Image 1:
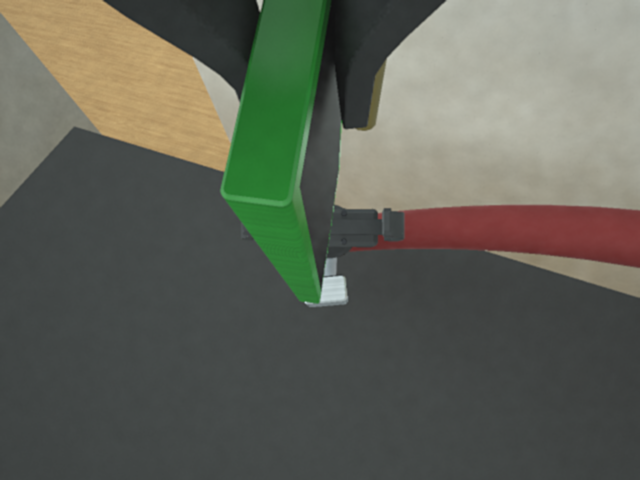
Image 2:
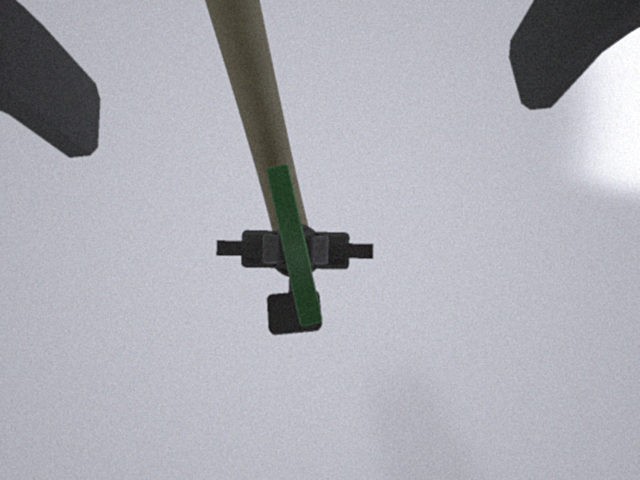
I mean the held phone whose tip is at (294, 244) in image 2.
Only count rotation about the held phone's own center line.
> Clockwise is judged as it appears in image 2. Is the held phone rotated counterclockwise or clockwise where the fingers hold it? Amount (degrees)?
14° counterclockwise
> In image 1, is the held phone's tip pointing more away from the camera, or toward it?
Away
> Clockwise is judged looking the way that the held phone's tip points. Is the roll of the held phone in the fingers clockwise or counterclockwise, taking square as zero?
Clockwise
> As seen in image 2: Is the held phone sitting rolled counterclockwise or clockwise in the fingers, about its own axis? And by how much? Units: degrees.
14° counterclockwise
